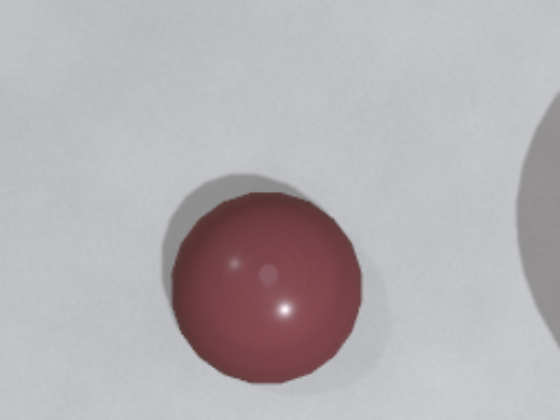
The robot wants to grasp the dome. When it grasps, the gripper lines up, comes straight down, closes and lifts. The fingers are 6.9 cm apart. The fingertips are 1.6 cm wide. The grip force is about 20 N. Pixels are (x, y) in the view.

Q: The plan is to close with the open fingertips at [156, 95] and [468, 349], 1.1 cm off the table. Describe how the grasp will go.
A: It slips out of the fingers as they lift.
